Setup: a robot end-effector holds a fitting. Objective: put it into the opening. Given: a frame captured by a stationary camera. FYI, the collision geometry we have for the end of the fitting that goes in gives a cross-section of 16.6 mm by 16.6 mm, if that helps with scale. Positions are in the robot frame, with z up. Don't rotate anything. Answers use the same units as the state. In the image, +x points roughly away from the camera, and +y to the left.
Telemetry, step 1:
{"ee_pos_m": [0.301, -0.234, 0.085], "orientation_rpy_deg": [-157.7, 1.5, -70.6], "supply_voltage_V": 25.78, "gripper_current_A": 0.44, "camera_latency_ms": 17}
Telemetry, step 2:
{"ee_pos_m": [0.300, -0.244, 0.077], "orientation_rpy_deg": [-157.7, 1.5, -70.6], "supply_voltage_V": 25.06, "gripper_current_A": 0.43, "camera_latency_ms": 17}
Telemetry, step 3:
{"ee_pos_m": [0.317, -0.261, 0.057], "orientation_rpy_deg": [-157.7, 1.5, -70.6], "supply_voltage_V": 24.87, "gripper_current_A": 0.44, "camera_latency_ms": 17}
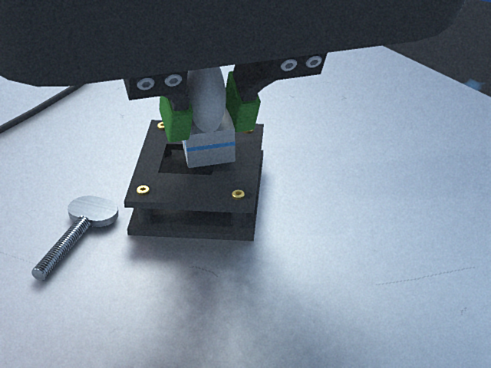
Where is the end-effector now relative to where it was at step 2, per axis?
[0.017, -0.017, -0.020]

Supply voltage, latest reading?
24.87 V

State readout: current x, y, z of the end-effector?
[0.317, -0.261, 0.057]

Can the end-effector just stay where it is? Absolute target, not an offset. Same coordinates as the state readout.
[0.317, -0.261, 0.057]

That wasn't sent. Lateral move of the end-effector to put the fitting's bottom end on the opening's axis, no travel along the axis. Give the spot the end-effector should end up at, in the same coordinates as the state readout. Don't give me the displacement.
[0.316, -0.254, 0.057]
